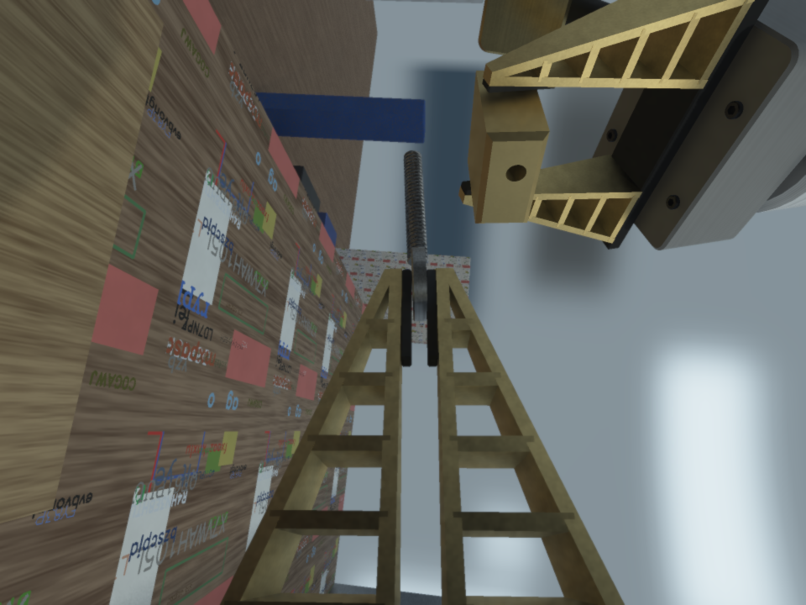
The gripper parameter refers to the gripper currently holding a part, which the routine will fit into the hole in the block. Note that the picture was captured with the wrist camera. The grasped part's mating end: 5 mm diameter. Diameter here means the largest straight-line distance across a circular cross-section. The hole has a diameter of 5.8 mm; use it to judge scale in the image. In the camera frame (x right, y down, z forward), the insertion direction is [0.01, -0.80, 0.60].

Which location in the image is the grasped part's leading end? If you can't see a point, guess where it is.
(412, 156)
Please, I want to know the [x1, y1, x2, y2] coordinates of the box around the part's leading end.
[403, 149, 421, 163]
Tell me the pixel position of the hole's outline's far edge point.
(516, 181)
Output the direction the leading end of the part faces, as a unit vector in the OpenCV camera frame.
[-0.02, -0.87, 0.49]
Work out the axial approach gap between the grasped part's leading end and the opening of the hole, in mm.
2 mm
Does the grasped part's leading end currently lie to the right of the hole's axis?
no
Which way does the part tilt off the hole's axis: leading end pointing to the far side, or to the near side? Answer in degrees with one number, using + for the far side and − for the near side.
-8
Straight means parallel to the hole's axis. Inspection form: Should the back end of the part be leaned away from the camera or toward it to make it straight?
The back end should be leaned 8° toward the camera.
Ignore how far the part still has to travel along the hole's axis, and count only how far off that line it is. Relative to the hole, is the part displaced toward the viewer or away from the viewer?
Toward the viewer
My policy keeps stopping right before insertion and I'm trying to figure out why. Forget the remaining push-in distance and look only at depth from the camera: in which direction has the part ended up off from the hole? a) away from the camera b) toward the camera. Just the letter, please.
b
